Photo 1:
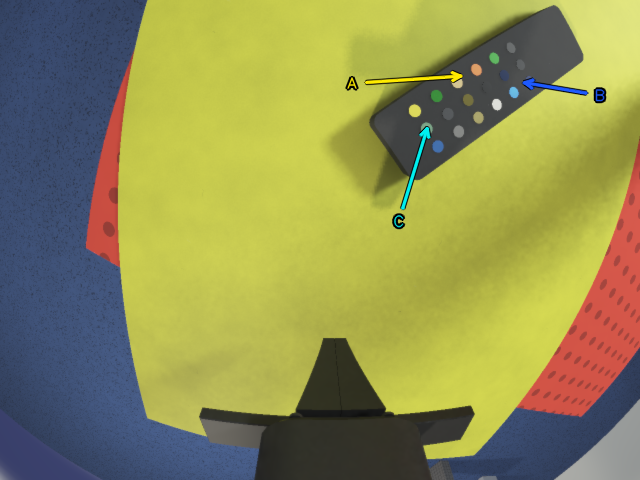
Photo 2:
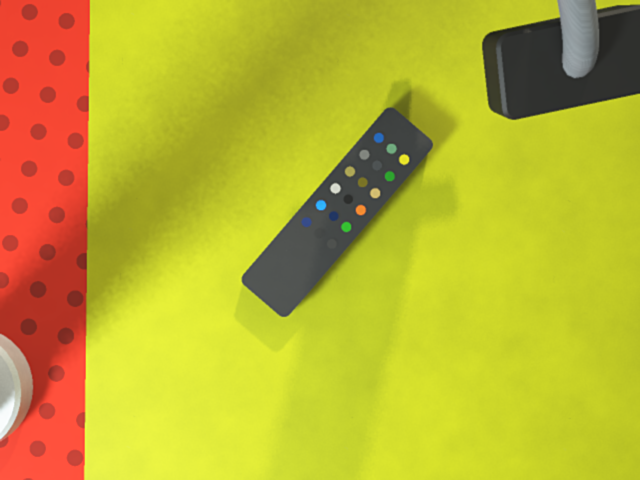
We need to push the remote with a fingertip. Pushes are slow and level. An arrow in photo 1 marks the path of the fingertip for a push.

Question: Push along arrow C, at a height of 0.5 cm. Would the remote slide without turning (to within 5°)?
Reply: No.
